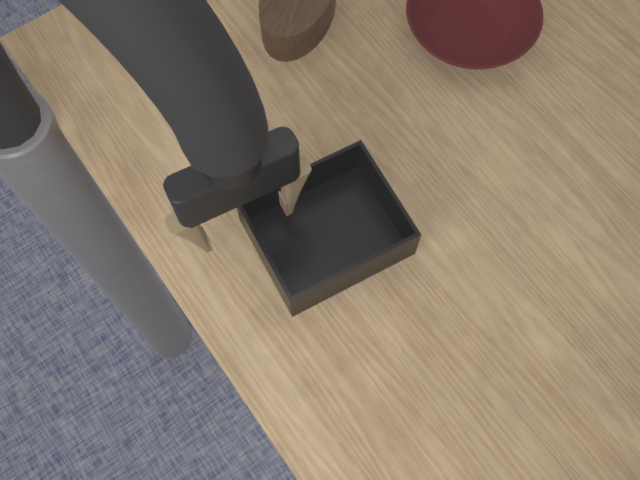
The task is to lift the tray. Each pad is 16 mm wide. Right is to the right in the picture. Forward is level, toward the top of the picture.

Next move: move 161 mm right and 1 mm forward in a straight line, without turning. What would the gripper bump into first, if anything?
The tray
